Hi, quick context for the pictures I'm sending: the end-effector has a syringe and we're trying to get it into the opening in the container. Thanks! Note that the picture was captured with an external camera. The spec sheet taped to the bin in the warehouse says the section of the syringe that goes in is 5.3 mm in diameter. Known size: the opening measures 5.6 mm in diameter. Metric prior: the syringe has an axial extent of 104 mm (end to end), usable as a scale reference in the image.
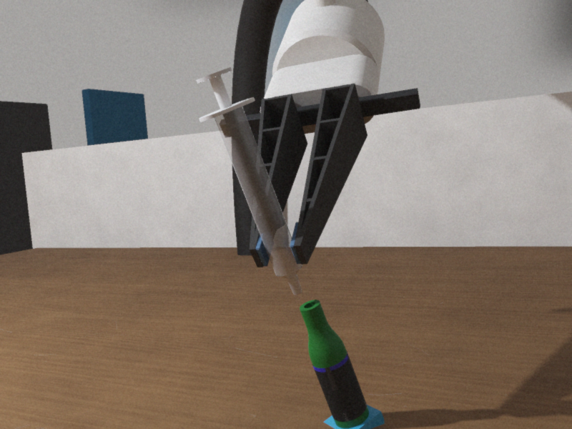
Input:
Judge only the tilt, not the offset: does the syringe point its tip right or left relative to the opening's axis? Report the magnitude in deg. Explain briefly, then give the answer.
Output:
Tip at (297, 292)
50 mm back along its center line: (259, 192)
If it were straight, that would be at (259, 192)
The difference has a component of 0.2 px left
At about 2.28 px/mm, that's 0.2 / 2.28 = 0.1 mm
Its rear end leans asin(0.1 / 50) = 0° that way
Answer: 0°

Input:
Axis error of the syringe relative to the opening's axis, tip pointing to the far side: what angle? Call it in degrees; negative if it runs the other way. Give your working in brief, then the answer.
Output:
If it were straight, the syringe would be seen about 69° from end-on
It's seen about 69° from end-on
Its rear end leans 69 - 69 = 0°
Answer: 0
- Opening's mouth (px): (309, 305)
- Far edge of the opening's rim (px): (308, 303)
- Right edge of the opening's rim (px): (315, 303)
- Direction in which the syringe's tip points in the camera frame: [0.34, 0.91, 0.24]
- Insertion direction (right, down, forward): [0.34, 0.91, 0.24]
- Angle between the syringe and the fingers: 68°
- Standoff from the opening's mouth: 7.1 mm
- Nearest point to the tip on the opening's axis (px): (304, 291)
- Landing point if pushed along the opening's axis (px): (303, 306)
